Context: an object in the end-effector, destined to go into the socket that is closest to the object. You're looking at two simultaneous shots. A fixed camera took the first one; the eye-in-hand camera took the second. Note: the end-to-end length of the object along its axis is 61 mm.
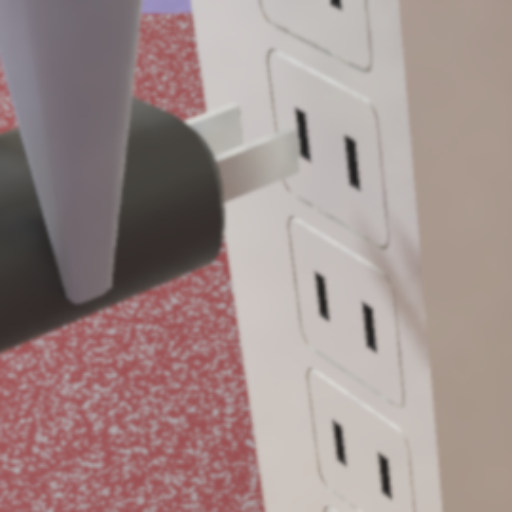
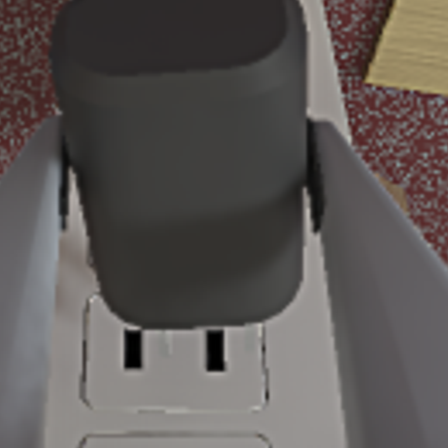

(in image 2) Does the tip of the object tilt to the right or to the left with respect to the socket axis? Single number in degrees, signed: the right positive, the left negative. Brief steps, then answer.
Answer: Tip at (207, 338)
50 mm back along its center line: (183, 94)
If it were straight, that would be at (233, 81)
The difference has a component of 48.9 px to the left
At about 8.79 px/mm, that's 48.9 / 8.79 = 5.6 mm
Its back end leans asin(5.6 / 50) = 6° that way, so its tip points to the right
So: 6
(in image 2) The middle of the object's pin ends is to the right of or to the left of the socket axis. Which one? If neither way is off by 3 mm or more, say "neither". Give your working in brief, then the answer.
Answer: Tip at (207, 338), socket at (174, 349)
Gap along the axis ≈ 6.7 mm
Pushed straight in, it lands at (204, 363)
Its miss has a component of 31.3 px to the right
Scale that way ≈ 6.42 px/mm
Offset = 31.3 / 6.42 = 4.9 mm
So: Right
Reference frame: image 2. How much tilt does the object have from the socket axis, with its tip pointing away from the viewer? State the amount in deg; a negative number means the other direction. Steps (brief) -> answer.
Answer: Tip at (207, 338)
50 mm back along its center line: (183, 94)
If it were straight, that would be at (233, 81)
The difference has a component of 14.6 px toward the viewer
At about 5.77 px/mm, that's 14.6 / 5.77 = 2.5 mm
Its back end leans asin(2.5 / 50) = 3° that way, so its tip points away from the viewer
So: 3
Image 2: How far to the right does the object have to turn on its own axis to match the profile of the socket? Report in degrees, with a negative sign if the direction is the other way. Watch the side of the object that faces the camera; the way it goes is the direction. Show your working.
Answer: Across its tip, its midline runs from (160, 341) to (254, 335)
Matched to the socket, that would run from (160, 341) to (254, 335)
So it's rolled about 0°
So: 0
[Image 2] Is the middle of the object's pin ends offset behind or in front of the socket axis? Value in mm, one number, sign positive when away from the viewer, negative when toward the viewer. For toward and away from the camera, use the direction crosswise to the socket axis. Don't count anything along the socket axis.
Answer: -2.1
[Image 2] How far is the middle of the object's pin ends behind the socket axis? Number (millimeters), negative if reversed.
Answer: -2.1
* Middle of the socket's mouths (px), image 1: (327, 148)
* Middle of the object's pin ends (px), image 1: (268, 136)
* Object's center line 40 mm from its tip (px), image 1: (33, 229)
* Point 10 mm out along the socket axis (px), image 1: (268, 171)
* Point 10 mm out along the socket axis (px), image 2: (176, 311)
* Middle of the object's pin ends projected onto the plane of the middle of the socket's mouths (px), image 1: (307, 121)
